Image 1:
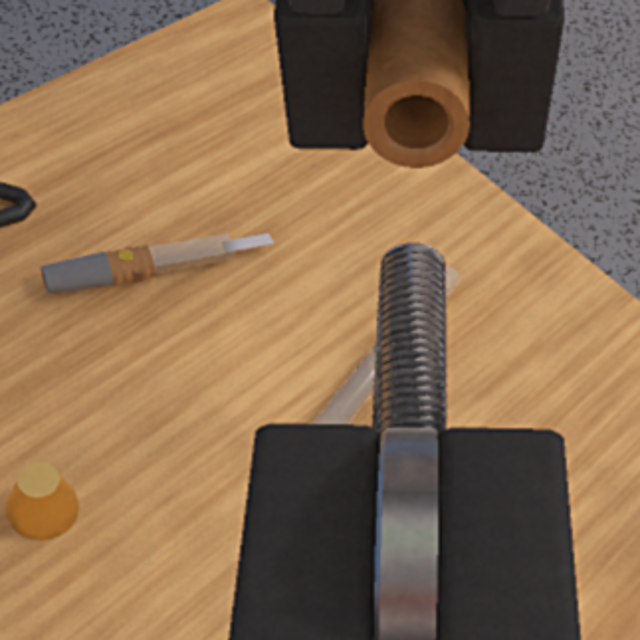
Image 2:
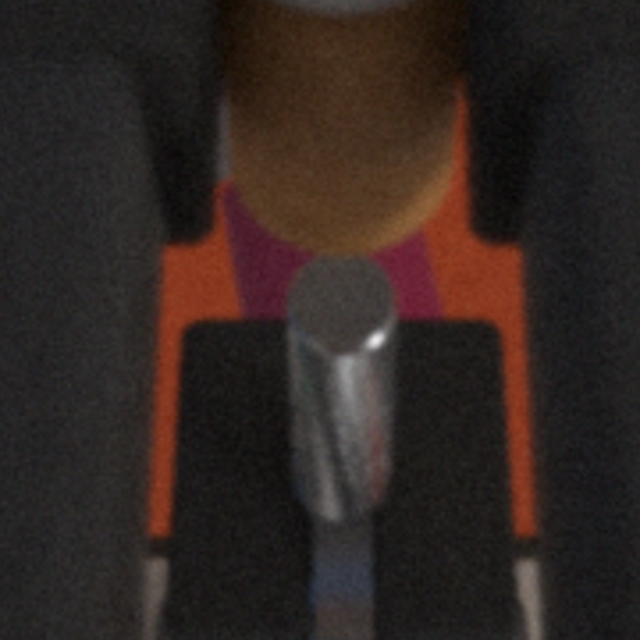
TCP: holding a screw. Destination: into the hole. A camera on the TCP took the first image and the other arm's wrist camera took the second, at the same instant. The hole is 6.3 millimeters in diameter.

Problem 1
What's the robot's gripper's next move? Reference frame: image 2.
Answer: Shift the screw 1 mm closer to the camera. Then slide it straight in.
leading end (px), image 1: (413, 265)
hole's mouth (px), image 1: (416, 126)
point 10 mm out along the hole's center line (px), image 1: (414, 195)
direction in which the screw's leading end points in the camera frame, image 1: [0.03, -0.81, 0.59]
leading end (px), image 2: (341, 300)
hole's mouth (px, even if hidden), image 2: (342, 150)
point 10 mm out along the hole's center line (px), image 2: (342, 253)
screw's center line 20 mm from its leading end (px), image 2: (341, 449)
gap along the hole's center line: 18 mm
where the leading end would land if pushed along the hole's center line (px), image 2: (341, 126)
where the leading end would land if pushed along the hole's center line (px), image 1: (415, 136)
